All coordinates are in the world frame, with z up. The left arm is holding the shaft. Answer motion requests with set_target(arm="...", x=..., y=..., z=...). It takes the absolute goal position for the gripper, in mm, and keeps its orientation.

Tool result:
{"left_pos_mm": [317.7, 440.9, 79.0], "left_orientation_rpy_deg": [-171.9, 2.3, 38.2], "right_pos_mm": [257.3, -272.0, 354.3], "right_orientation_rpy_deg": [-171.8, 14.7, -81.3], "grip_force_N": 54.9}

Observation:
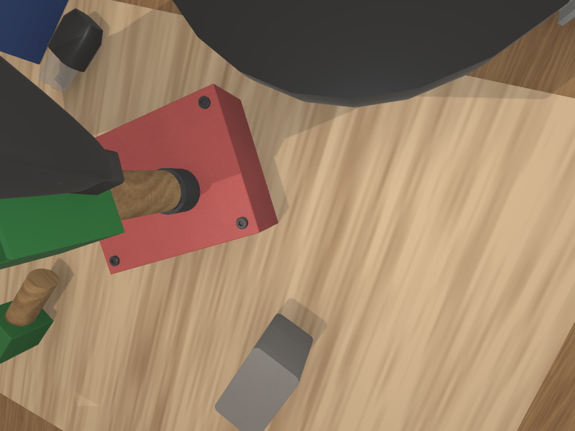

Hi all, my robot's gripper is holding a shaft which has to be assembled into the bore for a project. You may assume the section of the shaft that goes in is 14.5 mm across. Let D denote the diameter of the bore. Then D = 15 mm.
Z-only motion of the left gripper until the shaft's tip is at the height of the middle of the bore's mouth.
set_target(arm="left", x=317.7, y=440.9, z=71.9)
